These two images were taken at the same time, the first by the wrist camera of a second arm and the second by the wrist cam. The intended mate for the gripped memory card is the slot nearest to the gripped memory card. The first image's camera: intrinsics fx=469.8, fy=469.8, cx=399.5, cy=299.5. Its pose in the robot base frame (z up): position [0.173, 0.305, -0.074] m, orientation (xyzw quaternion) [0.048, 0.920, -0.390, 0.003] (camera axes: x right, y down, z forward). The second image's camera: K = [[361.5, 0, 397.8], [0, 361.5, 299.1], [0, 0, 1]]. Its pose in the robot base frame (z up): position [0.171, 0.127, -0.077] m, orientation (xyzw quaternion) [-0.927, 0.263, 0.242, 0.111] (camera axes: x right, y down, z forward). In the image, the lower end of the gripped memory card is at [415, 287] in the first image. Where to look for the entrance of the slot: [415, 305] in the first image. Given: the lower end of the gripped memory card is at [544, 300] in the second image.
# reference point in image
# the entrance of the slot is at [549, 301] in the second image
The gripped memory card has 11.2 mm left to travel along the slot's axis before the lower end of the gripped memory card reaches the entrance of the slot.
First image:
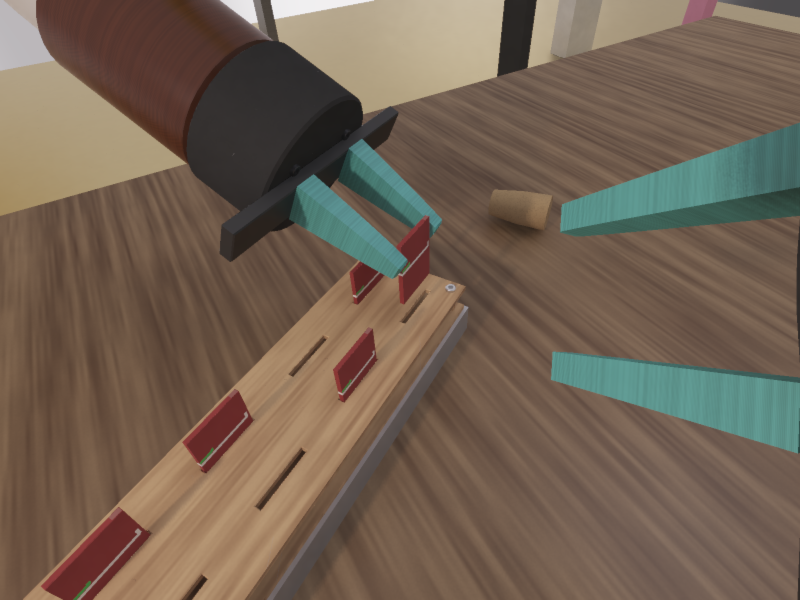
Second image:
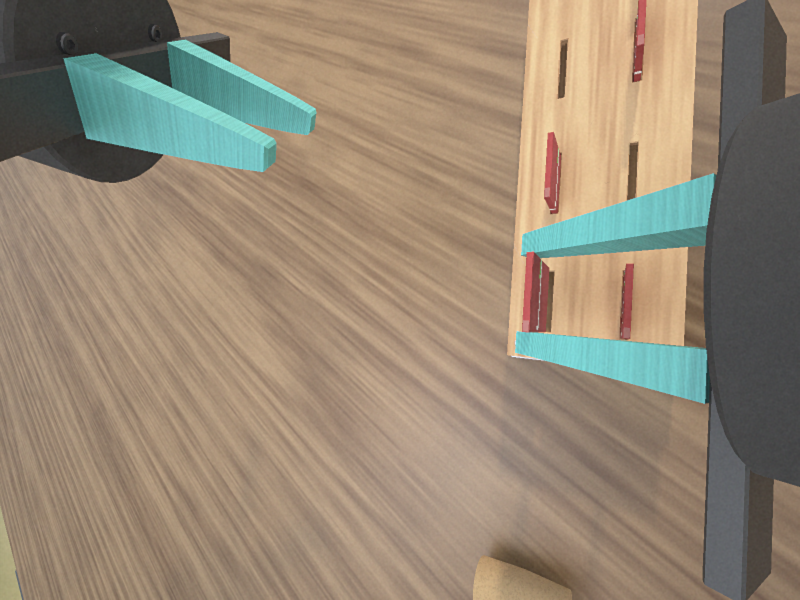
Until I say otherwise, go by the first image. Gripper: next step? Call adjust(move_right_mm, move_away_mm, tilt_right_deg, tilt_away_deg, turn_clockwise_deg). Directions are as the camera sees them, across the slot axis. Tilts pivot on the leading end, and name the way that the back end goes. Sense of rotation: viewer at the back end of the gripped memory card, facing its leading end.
adjust(-0.1, -0.2, 0, 0, 0)
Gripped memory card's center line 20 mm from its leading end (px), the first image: [414, 253]
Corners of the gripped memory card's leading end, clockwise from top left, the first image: [425, 271], [429, 273], [404, 304], [400, 303]
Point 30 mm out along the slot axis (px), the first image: [414, 255]
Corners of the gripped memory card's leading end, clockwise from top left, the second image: [543, 268], [549, 268], [545, 332], [539, 331]
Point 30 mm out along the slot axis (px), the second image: [535, 294]
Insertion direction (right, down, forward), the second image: [0.51, 0.08, 0.86]
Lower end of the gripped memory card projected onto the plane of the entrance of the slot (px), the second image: [549, 302]
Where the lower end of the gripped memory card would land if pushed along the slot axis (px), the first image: [415, 305]
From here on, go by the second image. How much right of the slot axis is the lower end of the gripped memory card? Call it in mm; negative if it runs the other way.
0
